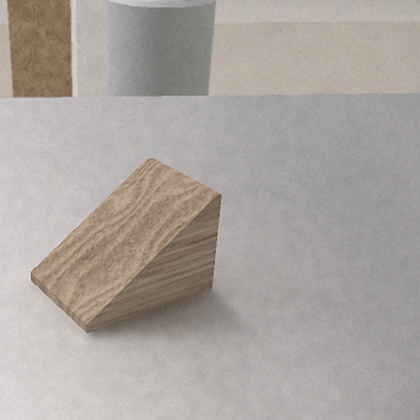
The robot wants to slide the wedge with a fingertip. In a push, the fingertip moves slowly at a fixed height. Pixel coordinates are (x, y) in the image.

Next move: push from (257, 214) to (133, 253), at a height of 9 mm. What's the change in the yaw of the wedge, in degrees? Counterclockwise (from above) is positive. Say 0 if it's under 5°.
0
